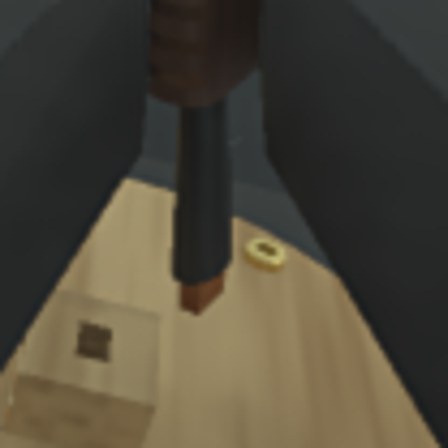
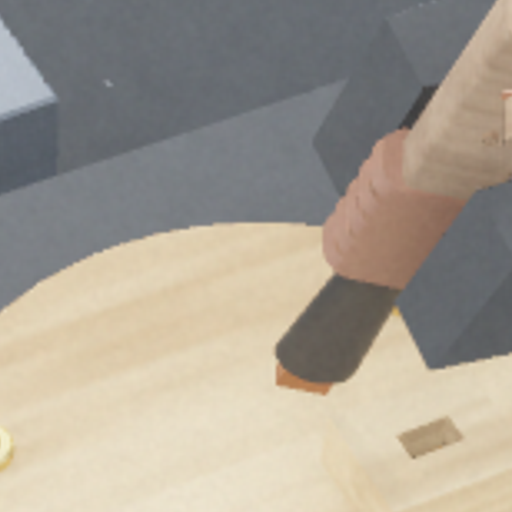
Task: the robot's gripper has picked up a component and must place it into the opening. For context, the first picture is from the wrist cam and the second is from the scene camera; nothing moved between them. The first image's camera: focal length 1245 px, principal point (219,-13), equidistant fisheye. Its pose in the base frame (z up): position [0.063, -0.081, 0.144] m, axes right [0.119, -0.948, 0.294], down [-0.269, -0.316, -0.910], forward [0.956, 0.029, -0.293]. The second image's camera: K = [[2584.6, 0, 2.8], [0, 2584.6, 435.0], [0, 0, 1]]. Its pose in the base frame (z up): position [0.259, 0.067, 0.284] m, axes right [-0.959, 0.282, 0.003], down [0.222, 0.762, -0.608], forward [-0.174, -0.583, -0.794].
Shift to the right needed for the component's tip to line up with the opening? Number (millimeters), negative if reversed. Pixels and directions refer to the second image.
14
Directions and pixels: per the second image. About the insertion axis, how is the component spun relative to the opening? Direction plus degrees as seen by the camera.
CW 29.9°
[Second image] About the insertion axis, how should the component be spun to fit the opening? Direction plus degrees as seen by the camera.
CCW 29.9°
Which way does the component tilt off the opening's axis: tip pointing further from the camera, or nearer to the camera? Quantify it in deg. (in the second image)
further, 9.6°
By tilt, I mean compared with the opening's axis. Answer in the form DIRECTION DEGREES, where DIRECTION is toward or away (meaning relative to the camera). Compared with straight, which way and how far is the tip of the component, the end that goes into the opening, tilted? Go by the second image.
away 9.6
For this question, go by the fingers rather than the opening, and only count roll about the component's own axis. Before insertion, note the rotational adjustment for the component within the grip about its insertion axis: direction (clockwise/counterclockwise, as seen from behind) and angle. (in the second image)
Counterclockwise, 29.9°
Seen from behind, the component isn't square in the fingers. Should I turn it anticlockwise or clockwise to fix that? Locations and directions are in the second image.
anticlockwise
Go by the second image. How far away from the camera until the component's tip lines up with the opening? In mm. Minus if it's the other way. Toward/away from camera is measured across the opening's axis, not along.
-3
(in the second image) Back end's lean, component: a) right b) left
a
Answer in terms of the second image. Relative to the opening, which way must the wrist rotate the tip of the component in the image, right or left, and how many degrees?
Right, 14.0 degrees
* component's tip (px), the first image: (201,299)
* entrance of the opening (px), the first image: (94,341)
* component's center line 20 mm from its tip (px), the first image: (203,144)
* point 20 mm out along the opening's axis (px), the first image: (147,177)
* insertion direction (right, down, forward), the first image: [-0.29, 0.91, 0.29]
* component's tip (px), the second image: (300,379)
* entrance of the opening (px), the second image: (430,437)
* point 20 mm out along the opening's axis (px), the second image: (457,312)
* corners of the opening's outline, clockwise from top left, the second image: (395,435), (448,415), (465,439), (412,459)
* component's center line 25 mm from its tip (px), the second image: (380,267)
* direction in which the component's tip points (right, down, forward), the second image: [-0.20, 0.41, 0.89]
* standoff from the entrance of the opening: 2 mm
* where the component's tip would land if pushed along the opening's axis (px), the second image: (298,393)
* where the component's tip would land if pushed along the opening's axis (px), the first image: (195,316)
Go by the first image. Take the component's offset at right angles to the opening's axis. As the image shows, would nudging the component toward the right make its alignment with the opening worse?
Yes
